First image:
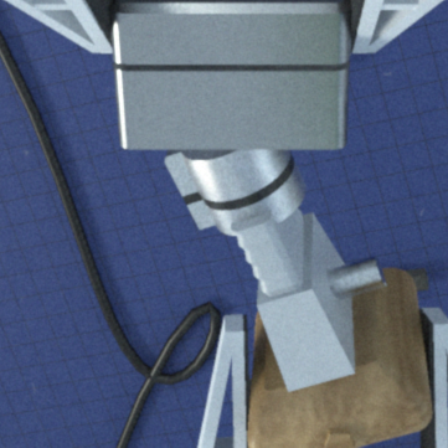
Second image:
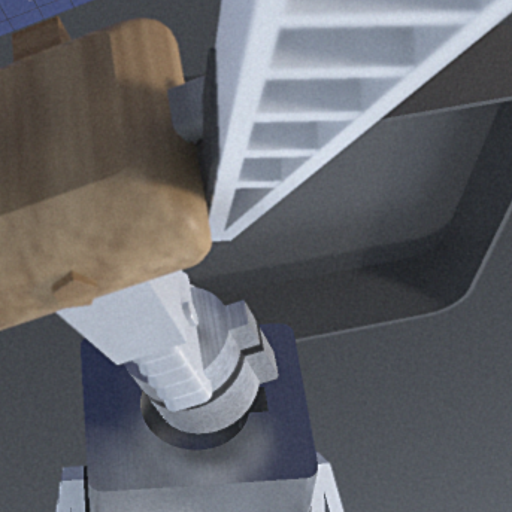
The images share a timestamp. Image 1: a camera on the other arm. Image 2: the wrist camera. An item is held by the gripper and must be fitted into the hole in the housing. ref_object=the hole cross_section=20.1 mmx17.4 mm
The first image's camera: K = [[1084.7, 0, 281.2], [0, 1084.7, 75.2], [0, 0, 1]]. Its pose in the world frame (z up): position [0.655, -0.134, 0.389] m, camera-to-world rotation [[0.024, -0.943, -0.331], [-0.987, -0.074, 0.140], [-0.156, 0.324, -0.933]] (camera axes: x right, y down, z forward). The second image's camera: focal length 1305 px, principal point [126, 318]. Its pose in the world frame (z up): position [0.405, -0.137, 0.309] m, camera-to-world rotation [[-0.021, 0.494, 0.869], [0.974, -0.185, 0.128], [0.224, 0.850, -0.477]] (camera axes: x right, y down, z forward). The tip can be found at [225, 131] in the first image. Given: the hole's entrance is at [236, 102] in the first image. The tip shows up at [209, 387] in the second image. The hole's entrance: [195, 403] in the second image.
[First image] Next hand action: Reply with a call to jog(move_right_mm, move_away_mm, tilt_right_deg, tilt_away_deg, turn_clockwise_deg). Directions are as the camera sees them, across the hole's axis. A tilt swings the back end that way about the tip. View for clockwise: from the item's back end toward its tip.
jog(2.0, 0.5, -22, 2, 1)
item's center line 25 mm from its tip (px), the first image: [280, 245]
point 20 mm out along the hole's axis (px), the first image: [238, 202]
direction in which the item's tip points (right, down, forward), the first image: [-0.37, -0.83, -0.42]
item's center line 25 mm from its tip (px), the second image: [150, 299]
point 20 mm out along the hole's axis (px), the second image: [198, 327]
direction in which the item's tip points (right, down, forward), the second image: [0.38, 0.54, 0.75]
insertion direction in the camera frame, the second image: [0.01, 0.61, 0.79]
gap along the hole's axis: 0.005 m
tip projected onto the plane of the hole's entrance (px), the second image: [207, 406]
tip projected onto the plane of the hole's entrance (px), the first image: [224, 104]
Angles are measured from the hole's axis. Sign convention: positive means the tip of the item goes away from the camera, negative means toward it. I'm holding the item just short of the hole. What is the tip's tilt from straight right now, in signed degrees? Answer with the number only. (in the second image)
4
